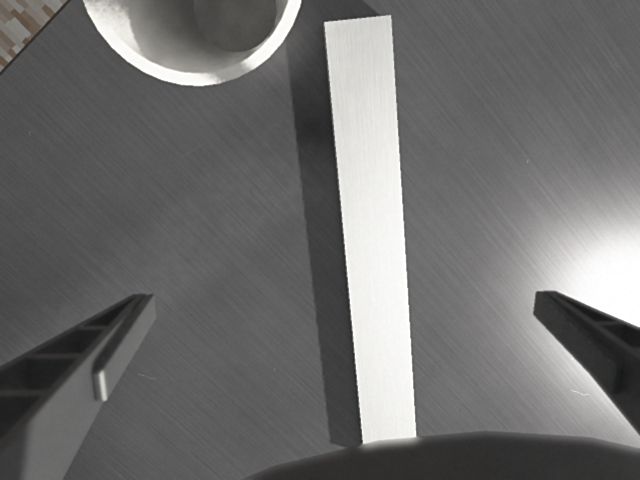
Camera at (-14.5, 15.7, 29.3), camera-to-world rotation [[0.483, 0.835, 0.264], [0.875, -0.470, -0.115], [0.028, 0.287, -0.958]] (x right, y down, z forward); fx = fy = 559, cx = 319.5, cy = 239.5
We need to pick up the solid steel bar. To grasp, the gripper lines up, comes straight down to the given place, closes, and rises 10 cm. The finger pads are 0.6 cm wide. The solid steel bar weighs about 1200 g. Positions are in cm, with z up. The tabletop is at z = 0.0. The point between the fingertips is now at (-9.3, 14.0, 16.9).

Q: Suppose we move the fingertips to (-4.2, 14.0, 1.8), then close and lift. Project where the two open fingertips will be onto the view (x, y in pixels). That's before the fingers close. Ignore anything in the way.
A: (284, 269) and (457, 268)

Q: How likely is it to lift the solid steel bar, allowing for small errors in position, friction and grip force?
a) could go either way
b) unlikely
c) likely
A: a

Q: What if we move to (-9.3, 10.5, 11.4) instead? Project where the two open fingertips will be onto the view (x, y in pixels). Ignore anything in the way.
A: (109, 288) and (377, 286)

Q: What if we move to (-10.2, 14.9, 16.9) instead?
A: (167, 256) and (555, 253)

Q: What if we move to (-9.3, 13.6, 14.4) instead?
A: (165, 277) and (485, 275)

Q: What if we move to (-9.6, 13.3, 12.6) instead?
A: (164, 254) and (454, 252)

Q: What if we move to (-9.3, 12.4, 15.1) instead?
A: (123, 306) and (456, 303)

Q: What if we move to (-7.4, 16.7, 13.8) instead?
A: (295, 276) and (599, 274)

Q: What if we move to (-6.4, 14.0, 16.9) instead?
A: (220, 398) and (576, 393)

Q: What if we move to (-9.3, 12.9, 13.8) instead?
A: (150, 280) and (457, 278)
